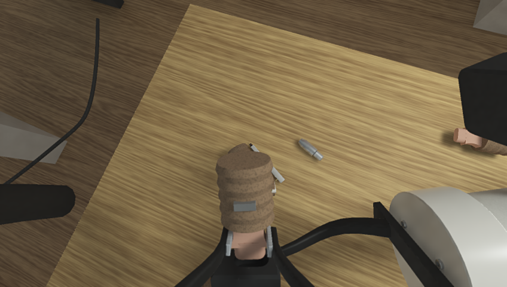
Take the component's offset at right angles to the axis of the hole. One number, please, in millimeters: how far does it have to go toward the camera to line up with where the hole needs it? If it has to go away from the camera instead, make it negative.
+2 mm
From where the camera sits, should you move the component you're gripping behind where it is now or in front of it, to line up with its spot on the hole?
In front
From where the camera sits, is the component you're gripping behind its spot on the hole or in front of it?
Behind
